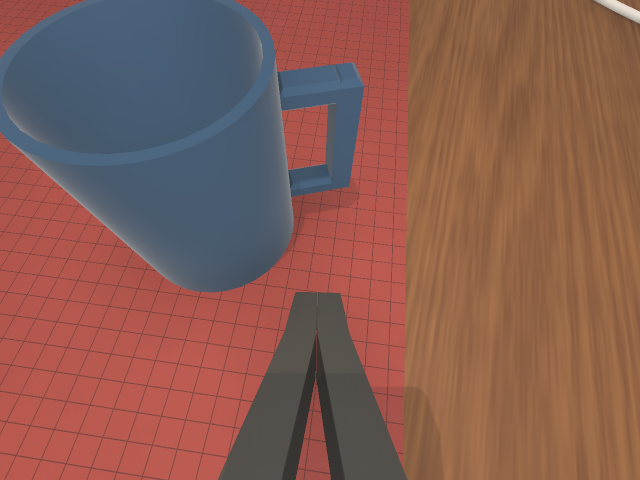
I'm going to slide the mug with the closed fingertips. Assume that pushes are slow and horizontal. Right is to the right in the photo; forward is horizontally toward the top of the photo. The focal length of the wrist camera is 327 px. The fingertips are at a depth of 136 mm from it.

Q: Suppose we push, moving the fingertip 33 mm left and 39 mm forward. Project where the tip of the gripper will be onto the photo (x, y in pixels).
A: [247, 231]

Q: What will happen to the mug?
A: It slides along with almost no turn.

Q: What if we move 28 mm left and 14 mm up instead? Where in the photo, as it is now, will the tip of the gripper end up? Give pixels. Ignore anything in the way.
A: [243, 304]

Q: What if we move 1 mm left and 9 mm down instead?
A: [315, 319]

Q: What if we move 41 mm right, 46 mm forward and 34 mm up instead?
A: [423, 175]

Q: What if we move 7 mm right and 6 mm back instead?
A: [334, 328]
